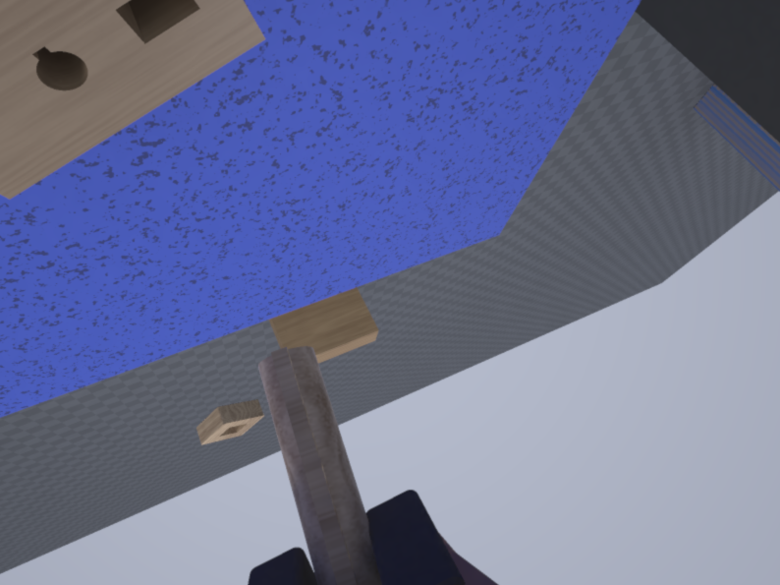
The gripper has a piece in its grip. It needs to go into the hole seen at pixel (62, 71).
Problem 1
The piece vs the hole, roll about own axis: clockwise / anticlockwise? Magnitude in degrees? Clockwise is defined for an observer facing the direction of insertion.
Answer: Clockwise, 11°
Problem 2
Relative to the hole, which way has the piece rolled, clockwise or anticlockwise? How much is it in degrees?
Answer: Clockwise, 11°
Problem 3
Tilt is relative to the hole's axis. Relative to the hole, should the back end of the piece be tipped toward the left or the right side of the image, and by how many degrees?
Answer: Toward the right side, 5 degrees
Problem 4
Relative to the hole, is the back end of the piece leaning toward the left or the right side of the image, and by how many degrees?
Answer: Toward the left side, 5 degrees
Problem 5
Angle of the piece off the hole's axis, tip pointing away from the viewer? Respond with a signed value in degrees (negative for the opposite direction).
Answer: -5
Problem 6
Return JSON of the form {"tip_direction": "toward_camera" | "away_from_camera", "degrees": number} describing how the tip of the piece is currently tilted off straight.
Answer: {"tip_direction": "toward_camera", "degrees": 5}
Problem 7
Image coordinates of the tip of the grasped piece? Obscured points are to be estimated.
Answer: (286, 357)
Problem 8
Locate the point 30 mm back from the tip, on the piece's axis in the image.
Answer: (347, 564)
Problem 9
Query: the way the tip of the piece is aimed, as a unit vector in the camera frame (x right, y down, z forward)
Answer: [-0.32, -0.87, 0.37]
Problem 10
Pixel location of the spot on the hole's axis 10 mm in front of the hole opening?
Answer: (71, 103)
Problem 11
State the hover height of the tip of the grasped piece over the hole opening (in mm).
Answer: 76.5 mm
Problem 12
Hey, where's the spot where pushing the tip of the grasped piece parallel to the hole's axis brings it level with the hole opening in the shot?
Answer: (160, 53)
